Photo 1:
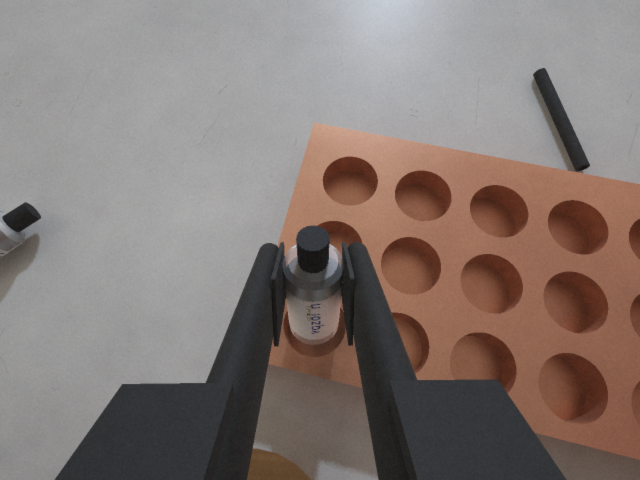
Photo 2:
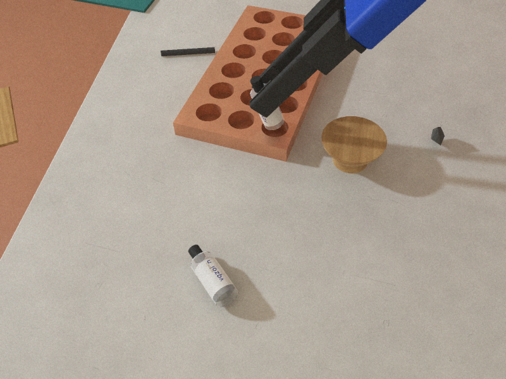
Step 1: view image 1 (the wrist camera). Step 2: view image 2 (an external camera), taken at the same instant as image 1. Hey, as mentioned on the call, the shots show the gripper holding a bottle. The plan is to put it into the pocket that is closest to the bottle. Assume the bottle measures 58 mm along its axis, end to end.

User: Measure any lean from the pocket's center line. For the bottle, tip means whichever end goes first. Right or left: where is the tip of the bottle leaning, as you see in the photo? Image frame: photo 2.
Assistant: right
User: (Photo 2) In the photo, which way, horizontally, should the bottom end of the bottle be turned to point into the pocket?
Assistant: Left
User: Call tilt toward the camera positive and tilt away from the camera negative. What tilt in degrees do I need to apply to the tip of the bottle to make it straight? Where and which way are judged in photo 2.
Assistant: -3°
